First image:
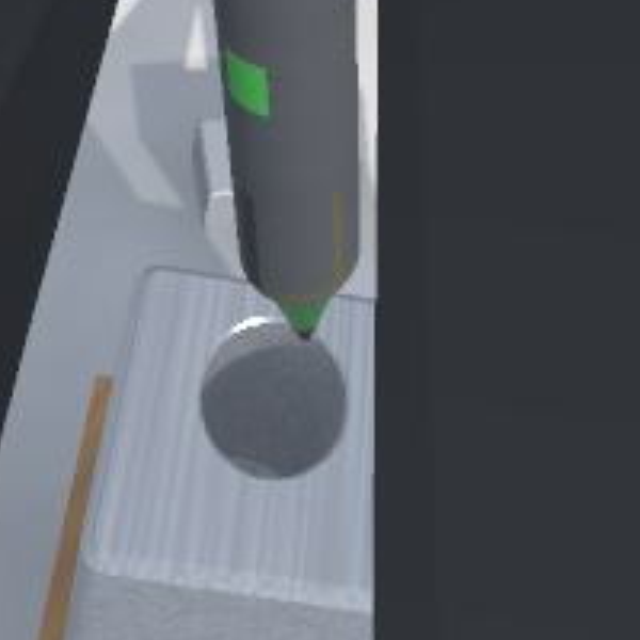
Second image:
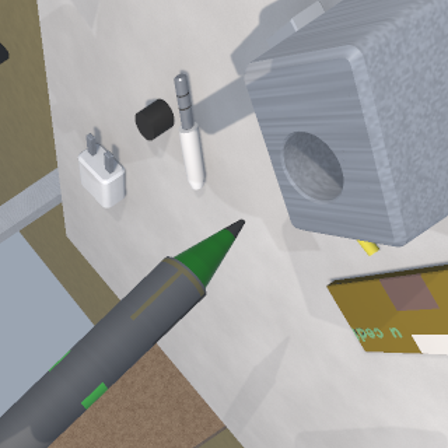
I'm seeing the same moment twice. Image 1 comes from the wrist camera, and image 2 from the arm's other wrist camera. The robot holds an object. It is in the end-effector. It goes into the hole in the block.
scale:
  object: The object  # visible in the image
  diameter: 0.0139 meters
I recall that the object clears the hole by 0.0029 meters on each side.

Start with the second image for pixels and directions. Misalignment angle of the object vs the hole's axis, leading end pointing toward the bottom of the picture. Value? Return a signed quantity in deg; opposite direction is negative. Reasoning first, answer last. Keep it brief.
Leading end at [243, 220]
50 mm back along its center line: [98, 360]
If it were straight, that would be at [77, 332]
The difference has a component of 35.0 px toward the bottom of the picture
At about 3.99 px/mm, that's 35.0 / 3.99 = 8.8 mm
Its back end leans asin(8.8 / 50) = 10° that way, so its leading end points toward the top of the picture
Answer: -10
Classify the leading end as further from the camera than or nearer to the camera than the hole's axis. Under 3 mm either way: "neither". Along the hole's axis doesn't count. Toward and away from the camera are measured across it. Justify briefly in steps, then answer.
The second image: leading end at [243, 220], hole at [310, 168]
The first image: leading end at [305, 335], hole at [274, 394]
Let g be the gap along the axis, d the offset away from the second image's camera, and s the offset downward in the second image
s ≈ 1.4 mm
In the second image it looks 17.9 mm out along the axis: 0.84 g + 0.55 d = 17.9
In the first image it looks 1.6 mm across the axis (right is positive): -0.6 d - 0.8 s = 1.6
Solving: g = 24.3 mm, d = -4.5 mm
Answer: nearer
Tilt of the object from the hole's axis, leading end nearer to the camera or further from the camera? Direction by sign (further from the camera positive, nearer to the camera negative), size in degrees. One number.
-4
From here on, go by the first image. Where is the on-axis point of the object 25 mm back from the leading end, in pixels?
[298, 218]
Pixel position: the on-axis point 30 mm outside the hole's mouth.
[310, 272]
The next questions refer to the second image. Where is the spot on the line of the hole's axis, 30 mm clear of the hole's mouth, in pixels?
[214, 233]
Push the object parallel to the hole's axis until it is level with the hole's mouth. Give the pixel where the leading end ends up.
[323, 166]
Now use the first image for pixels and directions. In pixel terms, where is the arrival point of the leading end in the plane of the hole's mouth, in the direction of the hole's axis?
[275, 432]
